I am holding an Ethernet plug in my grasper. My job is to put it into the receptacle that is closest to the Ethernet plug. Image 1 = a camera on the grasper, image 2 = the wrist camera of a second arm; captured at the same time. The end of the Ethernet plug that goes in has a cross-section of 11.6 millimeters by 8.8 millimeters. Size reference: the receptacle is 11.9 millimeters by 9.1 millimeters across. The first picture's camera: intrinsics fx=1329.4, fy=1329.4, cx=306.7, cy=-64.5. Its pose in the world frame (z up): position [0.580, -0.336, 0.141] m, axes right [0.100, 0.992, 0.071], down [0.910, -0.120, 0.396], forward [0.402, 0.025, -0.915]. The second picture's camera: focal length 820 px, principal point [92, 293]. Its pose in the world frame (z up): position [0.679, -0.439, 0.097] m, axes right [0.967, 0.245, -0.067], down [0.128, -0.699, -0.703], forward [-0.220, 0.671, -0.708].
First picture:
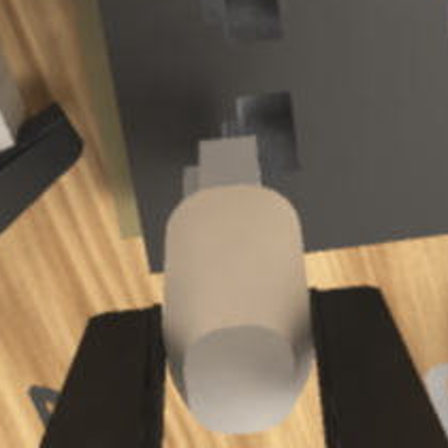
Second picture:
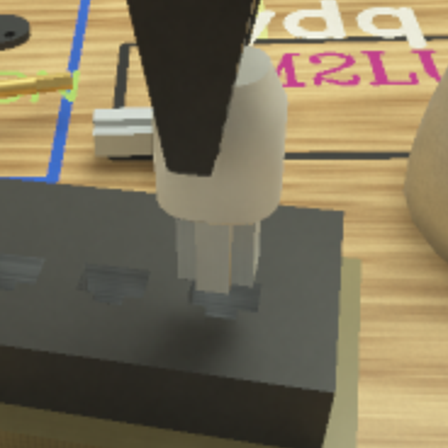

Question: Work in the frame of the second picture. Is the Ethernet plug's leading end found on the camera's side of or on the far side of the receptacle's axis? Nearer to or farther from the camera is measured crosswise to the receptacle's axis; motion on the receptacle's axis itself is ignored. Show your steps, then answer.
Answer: The second picture: leading end at [218, 269], receptacle at [224, 293]
The first picture: leading end at [232, 179], receptacle at [268, 135]
Let g be the gap along the axis, d the offset away from the second picture's camera, and s the offset to the right in the second picture
s ≈ -1.2 mm
In the second picture it looks 3.8 mm out along the axis: 0.7 g + 0.71 d = 3.8
In the first picture it looks -4.7 mm across the axis (right is positive): 0.99 d + 0.14 s = -4.7
Solving: g = 10.1 mm, d = -4.6 mm
So: camera's side
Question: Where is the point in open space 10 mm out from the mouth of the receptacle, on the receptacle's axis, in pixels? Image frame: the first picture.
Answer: [271, 179]
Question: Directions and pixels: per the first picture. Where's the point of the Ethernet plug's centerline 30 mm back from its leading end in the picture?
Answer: [239, 340]
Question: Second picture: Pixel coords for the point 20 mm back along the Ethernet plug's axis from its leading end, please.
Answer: [219, 166]
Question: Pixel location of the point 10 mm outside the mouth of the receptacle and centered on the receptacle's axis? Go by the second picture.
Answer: [227, 250]
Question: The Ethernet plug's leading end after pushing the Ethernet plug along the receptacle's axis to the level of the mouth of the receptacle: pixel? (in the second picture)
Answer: [216, 312]
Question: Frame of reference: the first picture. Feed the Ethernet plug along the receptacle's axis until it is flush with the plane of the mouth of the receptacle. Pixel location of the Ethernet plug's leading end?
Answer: [230, 134]
